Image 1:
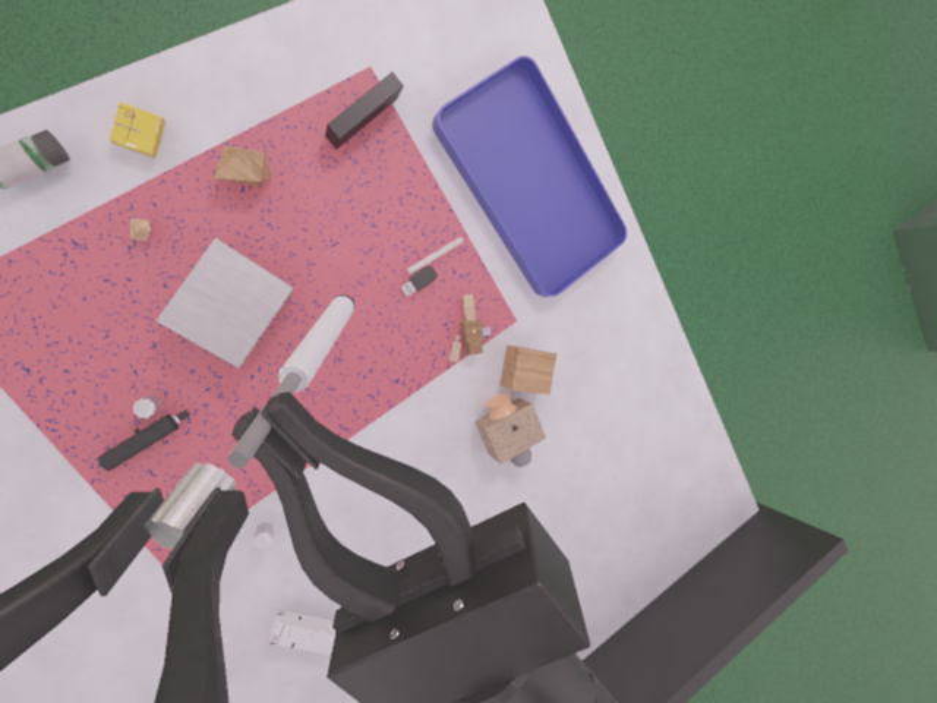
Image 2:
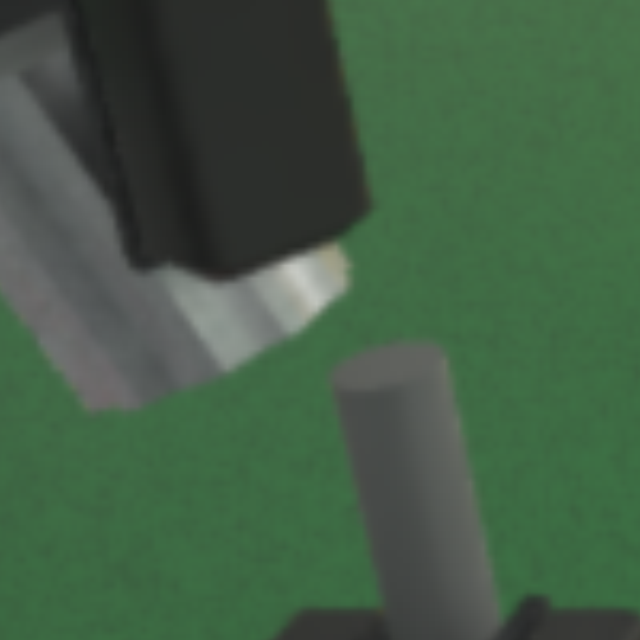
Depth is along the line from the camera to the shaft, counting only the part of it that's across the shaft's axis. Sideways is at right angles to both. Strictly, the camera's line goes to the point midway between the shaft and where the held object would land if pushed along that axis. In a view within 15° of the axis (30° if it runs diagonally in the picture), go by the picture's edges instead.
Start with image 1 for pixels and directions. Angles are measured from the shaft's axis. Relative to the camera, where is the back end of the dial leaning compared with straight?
Away from the camera
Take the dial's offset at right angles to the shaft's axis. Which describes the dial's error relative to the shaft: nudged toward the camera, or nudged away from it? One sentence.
It's nudged away from the camera.
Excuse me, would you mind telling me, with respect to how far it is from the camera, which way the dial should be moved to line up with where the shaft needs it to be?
Nearer the camera
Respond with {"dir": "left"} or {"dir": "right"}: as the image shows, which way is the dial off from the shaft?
{"dir": "left"}
